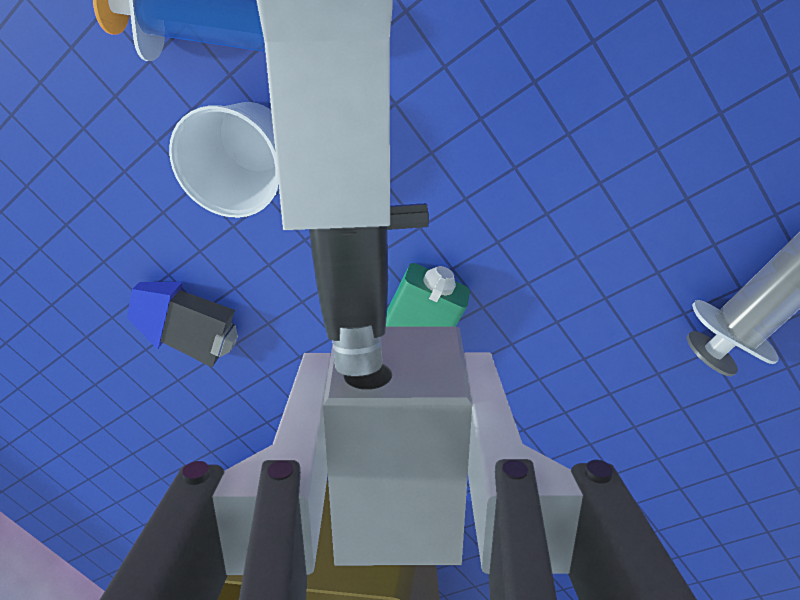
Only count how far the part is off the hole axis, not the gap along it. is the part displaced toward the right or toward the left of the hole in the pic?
toward the left
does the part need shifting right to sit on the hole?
yes
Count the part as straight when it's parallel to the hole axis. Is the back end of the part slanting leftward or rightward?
It slants leftward.
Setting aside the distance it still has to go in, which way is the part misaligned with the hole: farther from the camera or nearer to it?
Nearer
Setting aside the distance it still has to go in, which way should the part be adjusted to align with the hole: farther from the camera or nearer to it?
Farther
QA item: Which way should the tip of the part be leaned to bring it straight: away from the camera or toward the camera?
The tip should be leaned 12° away from the camera.
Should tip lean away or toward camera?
away
